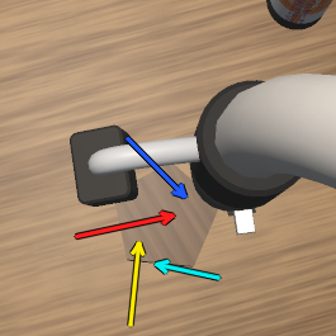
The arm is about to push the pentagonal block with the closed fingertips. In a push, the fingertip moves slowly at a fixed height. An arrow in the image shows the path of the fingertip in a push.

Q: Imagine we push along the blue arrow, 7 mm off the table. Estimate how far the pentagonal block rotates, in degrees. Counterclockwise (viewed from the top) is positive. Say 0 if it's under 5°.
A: -34
